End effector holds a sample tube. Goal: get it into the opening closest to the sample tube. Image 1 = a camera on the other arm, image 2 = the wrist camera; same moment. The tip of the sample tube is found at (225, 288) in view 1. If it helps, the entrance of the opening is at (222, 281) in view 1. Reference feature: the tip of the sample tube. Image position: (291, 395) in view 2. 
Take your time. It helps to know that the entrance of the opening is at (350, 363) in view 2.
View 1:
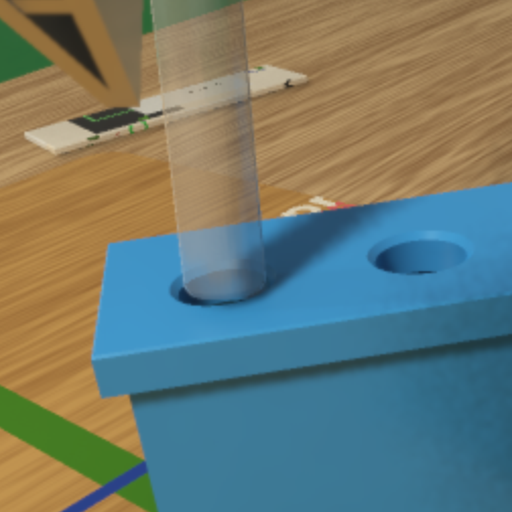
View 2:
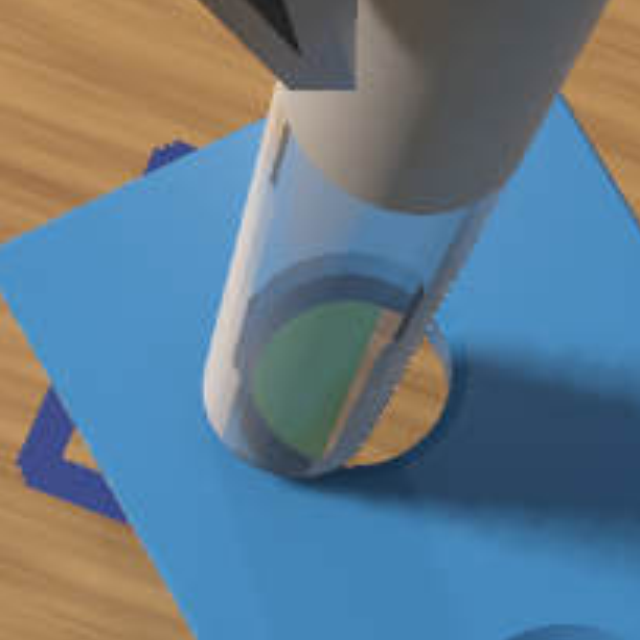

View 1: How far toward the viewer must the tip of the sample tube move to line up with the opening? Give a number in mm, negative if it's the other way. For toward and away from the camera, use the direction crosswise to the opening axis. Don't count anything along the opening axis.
-4.8
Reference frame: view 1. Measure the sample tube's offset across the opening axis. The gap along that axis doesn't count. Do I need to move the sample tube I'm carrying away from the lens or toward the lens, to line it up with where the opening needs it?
I need to move it away from the lens.
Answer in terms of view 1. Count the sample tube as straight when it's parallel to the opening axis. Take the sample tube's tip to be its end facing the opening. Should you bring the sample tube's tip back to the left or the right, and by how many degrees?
The right, 4°
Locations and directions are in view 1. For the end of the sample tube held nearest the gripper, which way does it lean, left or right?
right
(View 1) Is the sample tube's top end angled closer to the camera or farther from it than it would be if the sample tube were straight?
It's angled farther from the camera.
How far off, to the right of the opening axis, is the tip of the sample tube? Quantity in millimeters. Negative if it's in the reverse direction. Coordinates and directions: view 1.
0.2
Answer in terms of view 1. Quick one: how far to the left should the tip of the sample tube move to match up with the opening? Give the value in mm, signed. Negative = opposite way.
0.2
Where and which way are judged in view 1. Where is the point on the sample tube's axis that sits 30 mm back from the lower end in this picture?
(204, 74)
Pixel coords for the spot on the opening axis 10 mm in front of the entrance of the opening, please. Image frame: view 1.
(211, 219)
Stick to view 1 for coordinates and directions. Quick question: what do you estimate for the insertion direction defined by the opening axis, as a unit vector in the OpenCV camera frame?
[0.11, 0.84, 0.54]
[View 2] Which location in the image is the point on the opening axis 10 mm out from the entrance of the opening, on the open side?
(349, 312)
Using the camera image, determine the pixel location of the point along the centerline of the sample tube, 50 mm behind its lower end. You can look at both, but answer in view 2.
(427, 46)
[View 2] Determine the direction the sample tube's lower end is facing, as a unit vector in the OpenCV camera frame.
[-0.25, 0.17, 0.95]
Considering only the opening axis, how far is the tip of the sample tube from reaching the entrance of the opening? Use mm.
1.0 mm
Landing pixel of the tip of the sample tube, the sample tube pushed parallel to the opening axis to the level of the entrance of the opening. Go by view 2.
(291, 400)
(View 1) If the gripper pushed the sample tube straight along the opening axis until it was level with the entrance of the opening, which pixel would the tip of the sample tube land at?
(226, 294)
